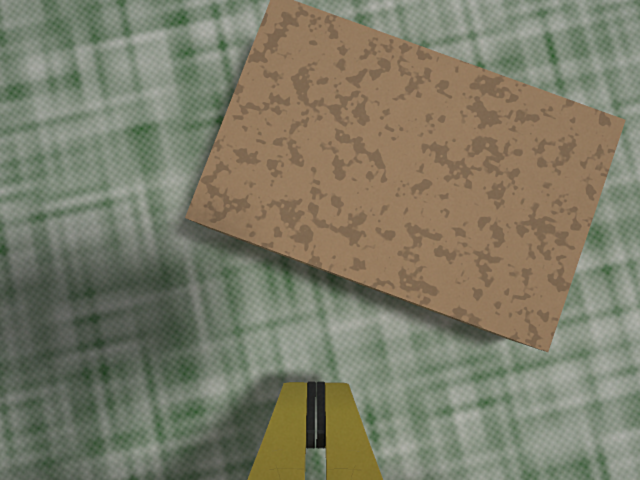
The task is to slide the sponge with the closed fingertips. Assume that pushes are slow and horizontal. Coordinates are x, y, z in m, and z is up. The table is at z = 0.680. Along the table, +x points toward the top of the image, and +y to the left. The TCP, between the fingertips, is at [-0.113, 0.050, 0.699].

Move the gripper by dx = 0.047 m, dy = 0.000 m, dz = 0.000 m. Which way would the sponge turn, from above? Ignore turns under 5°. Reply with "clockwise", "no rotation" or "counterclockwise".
clockwise
